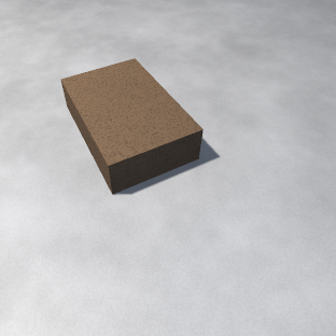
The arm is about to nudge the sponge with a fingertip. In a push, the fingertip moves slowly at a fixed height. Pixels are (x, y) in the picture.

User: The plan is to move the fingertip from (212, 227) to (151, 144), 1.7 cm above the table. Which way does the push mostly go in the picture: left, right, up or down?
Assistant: up

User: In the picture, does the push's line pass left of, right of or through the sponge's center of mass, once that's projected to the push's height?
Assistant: Through it

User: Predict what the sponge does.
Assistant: It slides along with almost no turn.
